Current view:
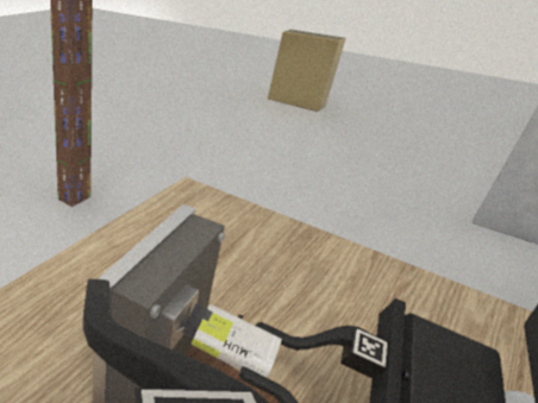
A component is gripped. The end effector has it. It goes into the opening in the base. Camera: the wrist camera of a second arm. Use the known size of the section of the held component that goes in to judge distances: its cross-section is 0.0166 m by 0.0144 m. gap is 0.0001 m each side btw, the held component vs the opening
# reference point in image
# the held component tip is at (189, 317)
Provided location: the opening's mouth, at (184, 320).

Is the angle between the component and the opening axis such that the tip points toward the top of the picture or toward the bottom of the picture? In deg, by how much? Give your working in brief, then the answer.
Tip at (189, 317)
30 mm back along its center line: (244, 345)
If it were straight, that would be at (244, 344)
The difference has a component of 0.8 px toward the bottom of the picture
At about 2.03 px/mm, that's 0.8 / 2.03 = 0.4 mm
Its back end leans asin(0.4 / 30) = 1° that way, so its tip points toward the top of the picture
Final answer: up, 1°
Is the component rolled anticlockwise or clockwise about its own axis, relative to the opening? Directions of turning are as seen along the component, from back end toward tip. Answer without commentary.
anticlockwise
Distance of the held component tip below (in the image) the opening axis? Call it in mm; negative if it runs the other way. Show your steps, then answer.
Tip at (189, 317), opening at (184, 320)
Gap along the axis ≈ 2.9 mm
Pushed straight in, it lands at (184, 315)
Its miss has a component of 4.4 px toward the top of the picture
Scale that way ≈ 1.9 px/mm
Offset = 4.4 / 1.9 = 2.3 mm
Final answer: -2.3
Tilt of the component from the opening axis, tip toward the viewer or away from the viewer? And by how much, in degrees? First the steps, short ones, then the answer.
If it were straight, the component would be seen about 76° from end-on
It's seen about 88° from end-on
Its back end leans 88 - 76 = 12° away from the viewer, so its tip points toward the viewer
Final answer: toward, 12°
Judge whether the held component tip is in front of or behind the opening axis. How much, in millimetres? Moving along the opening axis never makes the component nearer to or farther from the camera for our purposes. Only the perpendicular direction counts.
Unclear from this view: probably between 14.0 mm in front and 3.0 mm in front. I'd look again from closer, or from another side.
